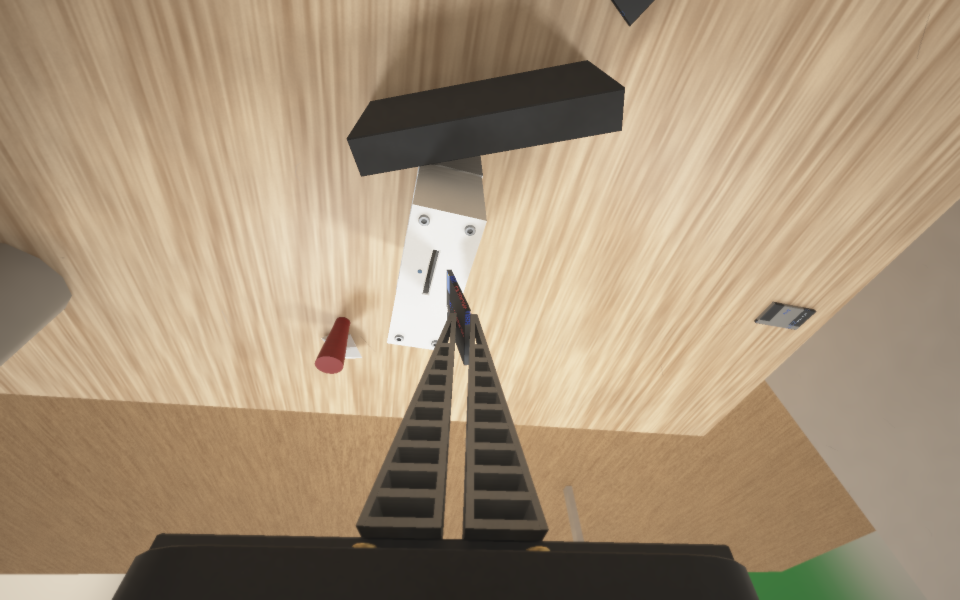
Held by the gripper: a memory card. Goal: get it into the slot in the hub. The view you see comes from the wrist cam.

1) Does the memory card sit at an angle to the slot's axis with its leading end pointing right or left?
left
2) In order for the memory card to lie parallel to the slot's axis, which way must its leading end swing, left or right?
right
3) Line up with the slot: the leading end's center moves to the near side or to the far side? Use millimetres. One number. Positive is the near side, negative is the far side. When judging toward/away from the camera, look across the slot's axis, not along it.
2
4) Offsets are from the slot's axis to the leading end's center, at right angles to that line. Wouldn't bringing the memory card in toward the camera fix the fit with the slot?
Yes
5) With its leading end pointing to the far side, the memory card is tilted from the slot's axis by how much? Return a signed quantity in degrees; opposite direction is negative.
12
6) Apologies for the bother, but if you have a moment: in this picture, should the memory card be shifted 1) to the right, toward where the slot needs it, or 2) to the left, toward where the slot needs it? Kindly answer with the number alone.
2
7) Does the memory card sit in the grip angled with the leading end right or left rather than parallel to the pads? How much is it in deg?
15 deg left
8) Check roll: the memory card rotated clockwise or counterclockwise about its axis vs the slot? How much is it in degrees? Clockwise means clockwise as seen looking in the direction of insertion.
12 deg counterclockwise
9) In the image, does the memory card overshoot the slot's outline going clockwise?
No.
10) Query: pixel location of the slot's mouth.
[430, 273]
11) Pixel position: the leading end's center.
[448, 294]
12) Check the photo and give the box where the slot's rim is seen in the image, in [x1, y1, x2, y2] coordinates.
[422, 250, 439, 294]
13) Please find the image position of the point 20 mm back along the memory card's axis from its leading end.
[459, 320]
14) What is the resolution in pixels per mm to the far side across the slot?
1.8
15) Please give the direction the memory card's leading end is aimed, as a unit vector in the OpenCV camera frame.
[-0.27, -0.47, 0.84]
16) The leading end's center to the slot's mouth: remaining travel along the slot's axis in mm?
11 mm
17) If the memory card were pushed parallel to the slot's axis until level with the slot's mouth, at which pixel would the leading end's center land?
[449, 278]
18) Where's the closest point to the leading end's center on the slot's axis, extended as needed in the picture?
[429, 289]
